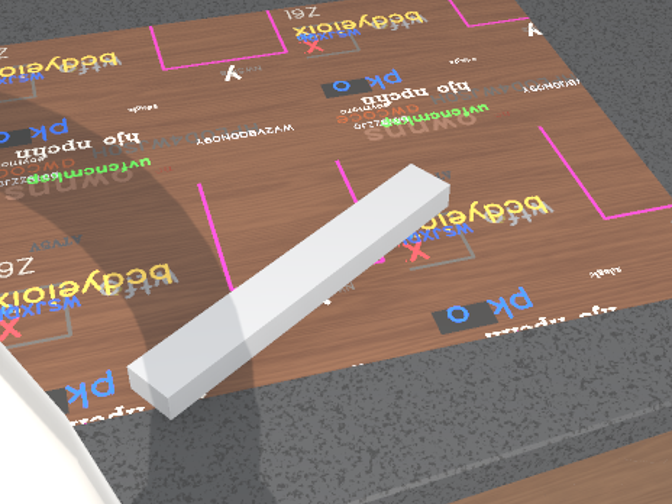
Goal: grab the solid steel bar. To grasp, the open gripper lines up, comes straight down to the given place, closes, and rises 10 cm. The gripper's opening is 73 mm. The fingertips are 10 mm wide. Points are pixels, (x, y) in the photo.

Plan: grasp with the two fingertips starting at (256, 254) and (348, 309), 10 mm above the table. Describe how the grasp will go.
It's held firmly, and lifts cleanly.
